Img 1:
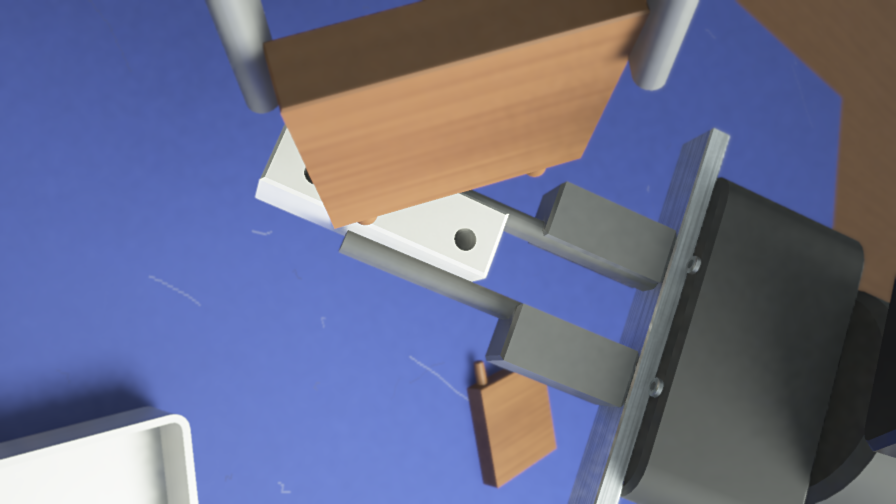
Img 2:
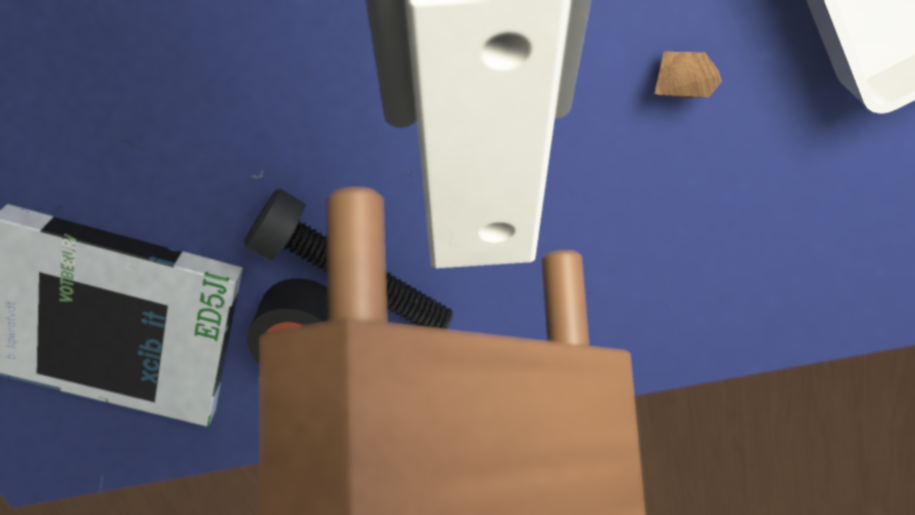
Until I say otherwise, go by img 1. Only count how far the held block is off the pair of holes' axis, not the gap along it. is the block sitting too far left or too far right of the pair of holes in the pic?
too far right
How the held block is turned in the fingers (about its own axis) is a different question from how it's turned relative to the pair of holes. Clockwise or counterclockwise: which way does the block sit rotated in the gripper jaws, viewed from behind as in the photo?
Counterclockwise
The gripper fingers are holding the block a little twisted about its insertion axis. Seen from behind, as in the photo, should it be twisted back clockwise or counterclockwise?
Clockwise
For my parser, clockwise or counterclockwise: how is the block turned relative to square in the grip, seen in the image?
counterclockwise
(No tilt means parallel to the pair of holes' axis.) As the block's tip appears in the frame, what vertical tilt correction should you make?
Tip tilted up
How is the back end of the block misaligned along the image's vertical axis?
Tilted up
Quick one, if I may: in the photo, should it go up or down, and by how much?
Down, 1.3 mm
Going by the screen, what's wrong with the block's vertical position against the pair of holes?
It's high
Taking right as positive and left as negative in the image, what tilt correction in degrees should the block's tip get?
-15.6°
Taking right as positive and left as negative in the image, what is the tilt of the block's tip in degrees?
15.6°
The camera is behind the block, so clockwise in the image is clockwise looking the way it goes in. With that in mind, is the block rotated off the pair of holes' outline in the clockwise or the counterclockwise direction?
It's rotated off in the counterclockwise direction.
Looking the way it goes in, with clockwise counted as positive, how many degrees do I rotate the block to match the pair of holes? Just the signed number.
+37.2
